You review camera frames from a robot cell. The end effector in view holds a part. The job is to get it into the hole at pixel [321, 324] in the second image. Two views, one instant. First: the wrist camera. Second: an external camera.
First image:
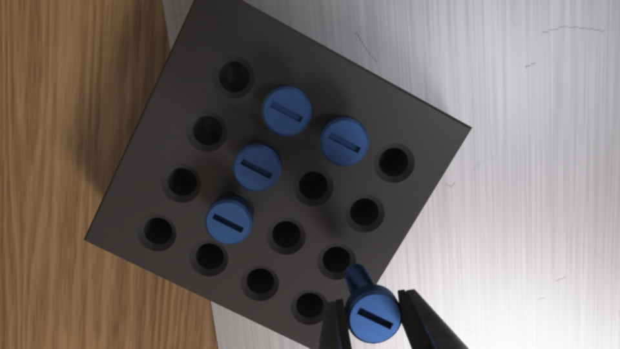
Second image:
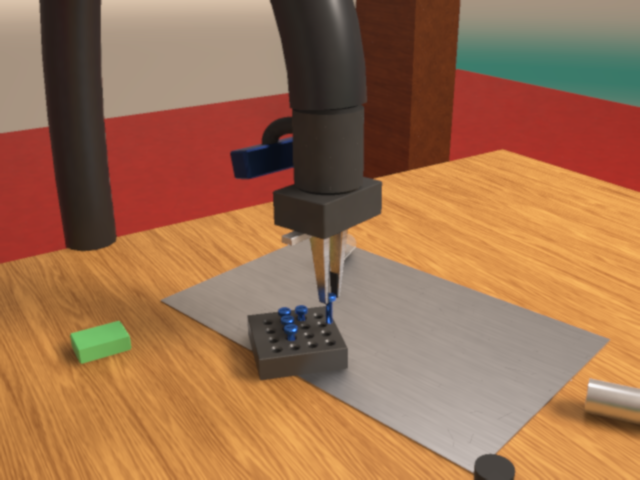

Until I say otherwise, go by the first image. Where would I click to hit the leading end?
[355, 274]
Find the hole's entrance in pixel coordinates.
[364, 213]
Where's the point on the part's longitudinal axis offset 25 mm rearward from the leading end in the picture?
[375, 318]
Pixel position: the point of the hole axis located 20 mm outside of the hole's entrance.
[373, 241]
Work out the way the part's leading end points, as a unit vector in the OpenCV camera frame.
[-0.07, -0.17, 0.98]
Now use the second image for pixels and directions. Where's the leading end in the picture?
[329, 322]
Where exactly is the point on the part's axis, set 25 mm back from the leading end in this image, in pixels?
[329, 295]
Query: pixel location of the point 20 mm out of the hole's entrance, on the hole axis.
[321, 304]
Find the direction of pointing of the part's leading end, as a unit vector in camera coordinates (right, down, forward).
[0.00, 0.95, 0.31]
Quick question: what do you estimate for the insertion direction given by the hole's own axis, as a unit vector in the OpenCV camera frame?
[0.01, 0.91, 0.40]
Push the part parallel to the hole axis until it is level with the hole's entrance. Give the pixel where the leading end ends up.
[329, 331]
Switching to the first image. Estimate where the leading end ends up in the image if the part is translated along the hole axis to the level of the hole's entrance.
[352, 259]
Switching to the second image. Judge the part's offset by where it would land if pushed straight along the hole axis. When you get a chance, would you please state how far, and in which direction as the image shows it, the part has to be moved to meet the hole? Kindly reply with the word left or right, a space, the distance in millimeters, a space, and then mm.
left 6.3 mm
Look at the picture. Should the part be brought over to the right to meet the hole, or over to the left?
left
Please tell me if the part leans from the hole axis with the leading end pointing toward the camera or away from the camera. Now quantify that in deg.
Toward, 6°
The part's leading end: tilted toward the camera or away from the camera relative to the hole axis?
Toward
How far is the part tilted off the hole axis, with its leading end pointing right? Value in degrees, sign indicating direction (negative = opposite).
-1
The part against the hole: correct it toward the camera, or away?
away
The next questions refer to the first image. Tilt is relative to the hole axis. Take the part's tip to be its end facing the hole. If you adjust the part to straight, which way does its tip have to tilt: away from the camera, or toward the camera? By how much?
Toward the camera, 3 degrees
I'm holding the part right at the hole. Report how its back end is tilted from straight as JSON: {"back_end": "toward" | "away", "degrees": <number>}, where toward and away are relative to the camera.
{"back_end": "toward", "degrees": 3}
